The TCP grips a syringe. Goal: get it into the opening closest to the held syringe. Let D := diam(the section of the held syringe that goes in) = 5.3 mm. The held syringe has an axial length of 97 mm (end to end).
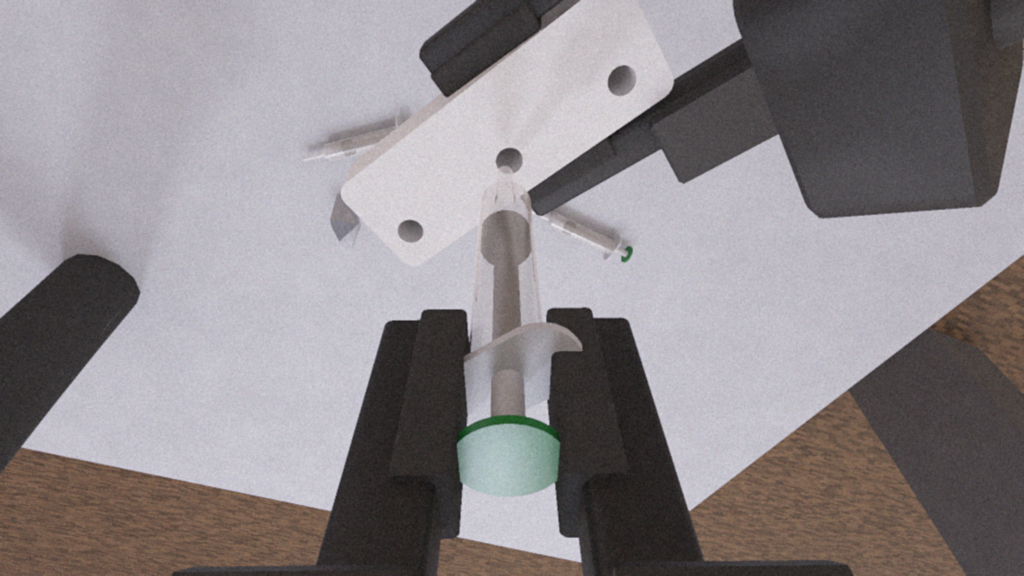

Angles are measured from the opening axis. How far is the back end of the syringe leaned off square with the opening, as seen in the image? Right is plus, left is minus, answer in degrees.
-5°

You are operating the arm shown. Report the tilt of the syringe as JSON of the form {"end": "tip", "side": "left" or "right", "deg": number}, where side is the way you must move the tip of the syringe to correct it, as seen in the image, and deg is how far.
{"end": "tip", "side": "left", "deg": 5}

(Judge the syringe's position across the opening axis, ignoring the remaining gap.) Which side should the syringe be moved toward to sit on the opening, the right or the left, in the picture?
right

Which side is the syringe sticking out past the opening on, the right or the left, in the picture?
left
